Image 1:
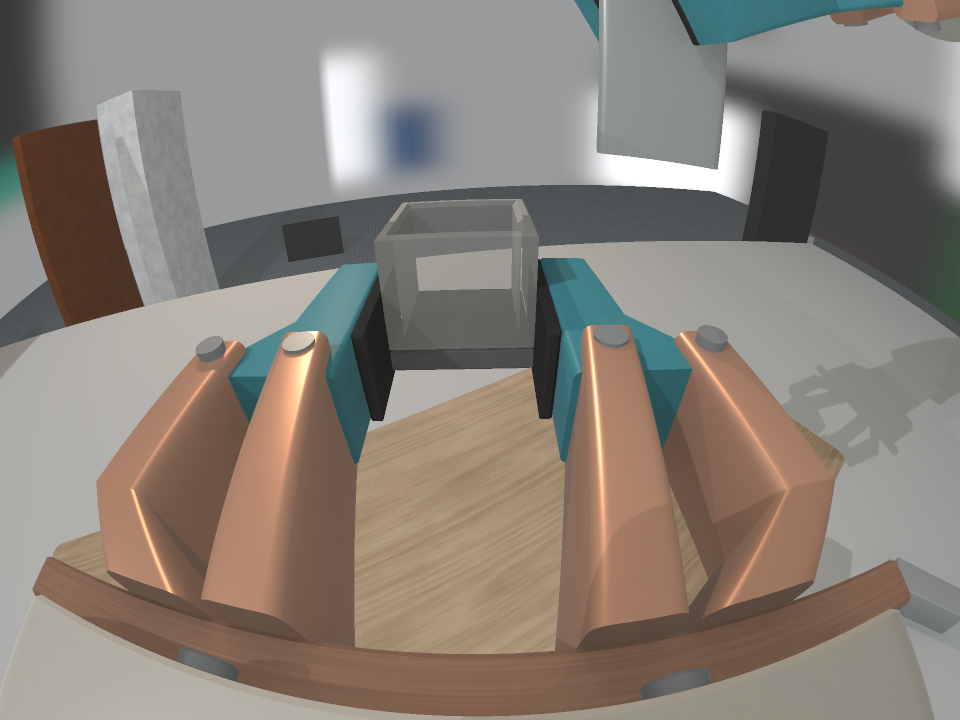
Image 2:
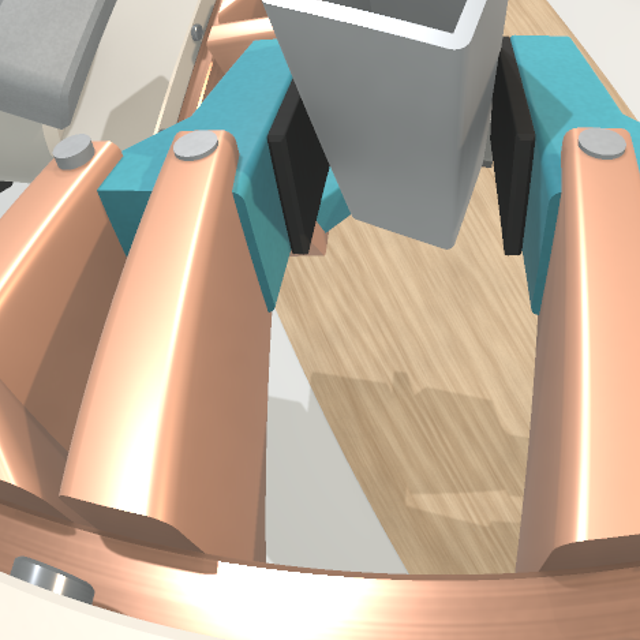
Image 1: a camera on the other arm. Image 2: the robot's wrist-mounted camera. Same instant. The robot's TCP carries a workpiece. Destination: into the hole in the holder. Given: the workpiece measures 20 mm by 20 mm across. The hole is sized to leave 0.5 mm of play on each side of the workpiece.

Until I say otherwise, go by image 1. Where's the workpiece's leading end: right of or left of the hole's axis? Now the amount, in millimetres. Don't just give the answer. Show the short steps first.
Leading end at (651, 154), hole at (459, 214)
Gap along the axis ≈ 12.9 mm
Pushed straight in, it lands at (644, 221)
Its miss has a component of 189.0 px right
Scale that way ≈ 5.49 px/mm
Offset = 189.0 / 5.49 = 34.4 mm
Final answer: 34.4 mm right
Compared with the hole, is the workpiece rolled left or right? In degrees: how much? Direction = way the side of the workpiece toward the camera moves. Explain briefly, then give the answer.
Across its leading end, its midline runs from (596, 147) to (705, 162)
Matched to the hole, that would run from (598, 149) to (700, 160)
So it's rolled about 15° left
Final answer: 15° left
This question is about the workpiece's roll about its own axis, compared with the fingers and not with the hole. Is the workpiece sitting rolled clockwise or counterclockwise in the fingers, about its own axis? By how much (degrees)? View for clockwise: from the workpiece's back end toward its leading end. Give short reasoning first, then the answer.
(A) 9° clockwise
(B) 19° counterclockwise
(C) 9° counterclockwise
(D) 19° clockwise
Across its leading end, its midline runs from (596, 147) to (705, 162)
Square in the fingers, that would run from (599, 149) to (698, 159)
So it's rolled about 19° clockwise
Final answer: D
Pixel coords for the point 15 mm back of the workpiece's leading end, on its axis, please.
(656, 73)
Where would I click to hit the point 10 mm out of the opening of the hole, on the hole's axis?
(456, 161)
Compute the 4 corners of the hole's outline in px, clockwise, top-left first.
(411, 204), (512, 201), (521, 229), (392, 233)
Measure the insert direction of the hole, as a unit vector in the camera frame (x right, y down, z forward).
[0.02, 0.83, 0.56]
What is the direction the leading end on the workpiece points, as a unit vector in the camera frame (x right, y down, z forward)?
[0.02, 0.83, 0.56]
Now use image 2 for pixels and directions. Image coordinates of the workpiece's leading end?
(418, 185)
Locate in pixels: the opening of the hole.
(445, 69)
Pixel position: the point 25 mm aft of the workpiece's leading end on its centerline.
(412, 122)
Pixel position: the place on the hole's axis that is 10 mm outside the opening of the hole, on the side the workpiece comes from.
(446, 44)
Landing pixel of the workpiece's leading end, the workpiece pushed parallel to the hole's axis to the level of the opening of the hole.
(420, 208)
